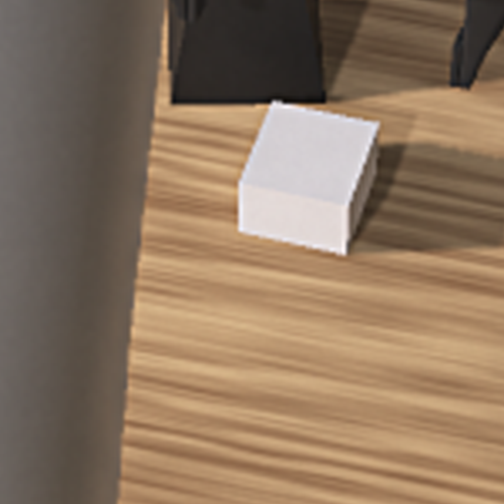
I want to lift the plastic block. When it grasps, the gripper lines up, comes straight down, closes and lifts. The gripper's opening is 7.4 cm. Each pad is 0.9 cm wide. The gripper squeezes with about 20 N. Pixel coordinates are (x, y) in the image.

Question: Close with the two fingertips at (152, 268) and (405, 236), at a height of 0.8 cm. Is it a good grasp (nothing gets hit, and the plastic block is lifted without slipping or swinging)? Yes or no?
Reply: No
